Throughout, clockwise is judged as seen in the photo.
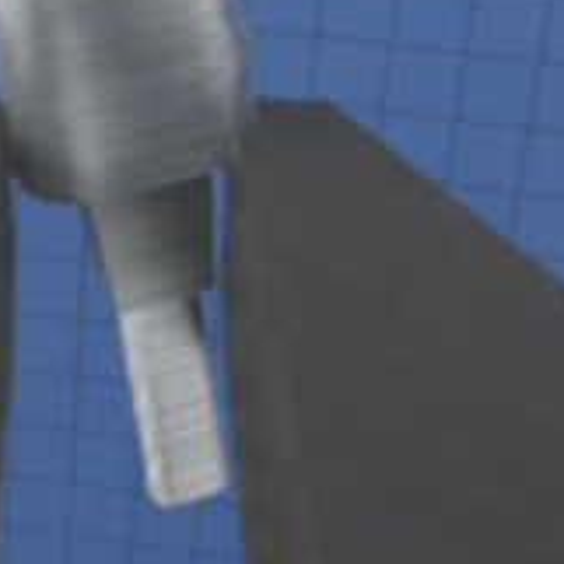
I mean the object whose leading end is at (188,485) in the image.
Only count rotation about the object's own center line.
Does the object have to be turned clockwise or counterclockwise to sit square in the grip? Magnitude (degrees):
Clockwise, 16.7 degrees
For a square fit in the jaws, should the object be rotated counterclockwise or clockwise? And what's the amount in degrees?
Clockwise, 16.7 degrees
